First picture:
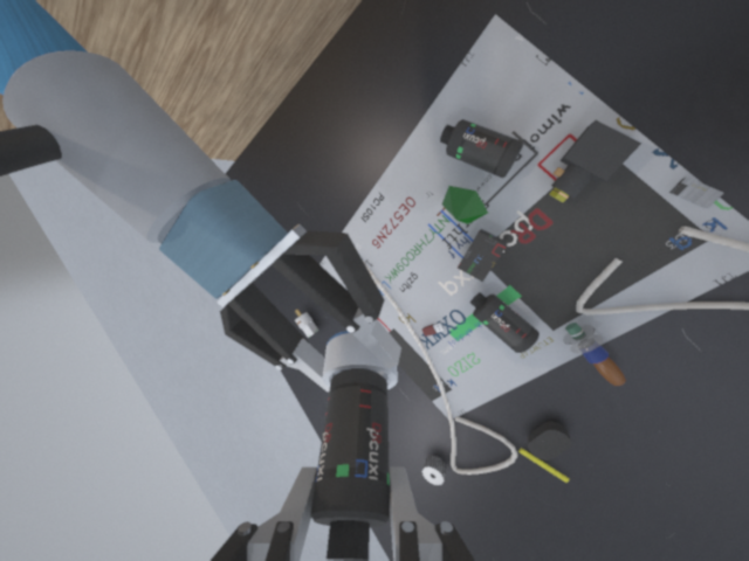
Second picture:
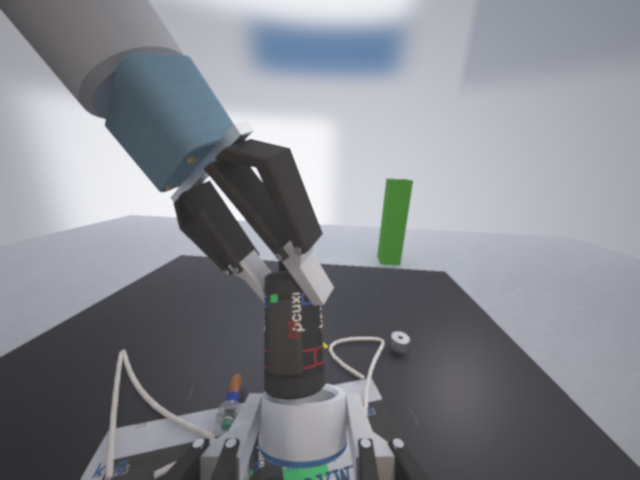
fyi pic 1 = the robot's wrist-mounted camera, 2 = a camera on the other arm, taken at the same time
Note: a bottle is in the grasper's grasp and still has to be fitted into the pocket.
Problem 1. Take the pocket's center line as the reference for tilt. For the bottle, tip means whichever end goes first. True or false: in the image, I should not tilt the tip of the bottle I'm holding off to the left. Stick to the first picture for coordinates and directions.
False
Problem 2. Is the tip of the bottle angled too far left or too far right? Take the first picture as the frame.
Too far right
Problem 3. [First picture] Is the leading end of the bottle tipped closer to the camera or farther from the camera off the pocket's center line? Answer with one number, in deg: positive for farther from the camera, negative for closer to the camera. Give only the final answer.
6
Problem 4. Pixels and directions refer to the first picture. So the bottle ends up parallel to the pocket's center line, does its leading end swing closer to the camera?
yes
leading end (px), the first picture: [359, 381]
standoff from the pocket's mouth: 3.4 mm
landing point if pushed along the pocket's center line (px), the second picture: [295, 394]
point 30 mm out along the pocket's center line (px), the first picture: [358, 428]
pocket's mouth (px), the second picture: [304, 392]
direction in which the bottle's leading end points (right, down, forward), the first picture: [0.02, -0.67, 0.75]
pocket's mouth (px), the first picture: [360, 380]
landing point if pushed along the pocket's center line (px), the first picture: [359, 376]
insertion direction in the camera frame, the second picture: [0.00, 0.94, -0.34]
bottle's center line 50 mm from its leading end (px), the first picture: [353, 470]
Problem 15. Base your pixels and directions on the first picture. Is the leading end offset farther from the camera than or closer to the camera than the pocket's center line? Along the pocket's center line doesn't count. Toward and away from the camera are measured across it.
closer
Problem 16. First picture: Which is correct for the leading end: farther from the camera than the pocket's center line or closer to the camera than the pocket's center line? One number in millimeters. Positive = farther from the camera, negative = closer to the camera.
-7.7
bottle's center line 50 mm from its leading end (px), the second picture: [293, 304]
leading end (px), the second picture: [295, 388]
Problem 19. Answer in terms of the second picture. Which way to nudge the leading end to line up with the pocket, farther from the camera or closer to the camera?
farther
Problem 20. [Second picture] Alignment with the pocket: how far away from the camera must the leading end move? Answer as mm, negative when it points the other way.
5.3
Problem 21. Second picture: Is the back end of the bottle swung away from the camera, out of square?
No
